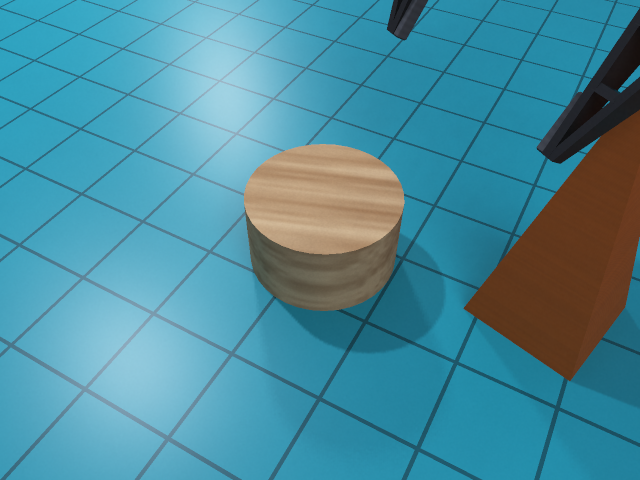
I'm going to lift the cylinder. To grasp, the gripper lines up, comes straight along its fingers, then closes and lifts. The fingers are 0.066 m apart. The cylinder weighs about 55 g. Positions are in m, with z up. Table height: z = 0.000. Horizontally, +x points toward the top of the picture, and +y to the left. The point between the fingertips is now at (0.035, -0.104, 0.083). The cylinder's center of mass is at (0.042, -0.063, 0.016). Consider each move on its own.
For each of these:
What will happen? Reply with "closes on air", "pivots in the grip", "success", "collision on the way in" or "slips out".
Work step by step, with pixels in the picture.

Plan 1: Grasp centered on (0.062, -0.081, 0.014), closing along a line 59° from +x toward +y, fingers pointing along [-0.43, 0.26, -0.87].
Open fingertips: (301, 168) and (440, 225)
Their height above the table: 0.014 m
Way in: clear.
The fingers overlap it by 0.010 m from their tips.
They meet a corner or a slope.
That's too steep for friction to hold.
Answer: slips out

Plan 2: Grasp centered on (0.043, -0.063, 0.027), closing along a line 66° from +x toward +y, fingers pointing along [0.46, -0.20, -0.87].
Open fingertips: (247, 180) and (406, 230)
Their height above the table: 0.027 m
Way in: clear.
The fingers overlap it by 0.008 m from their tips.
Width at the pads: 0.058 m
Once gripped, the pads press on it head-on.
Weight: about 55 g
Center of mass: (323, 224)
The pads can hold that.
Answer: success
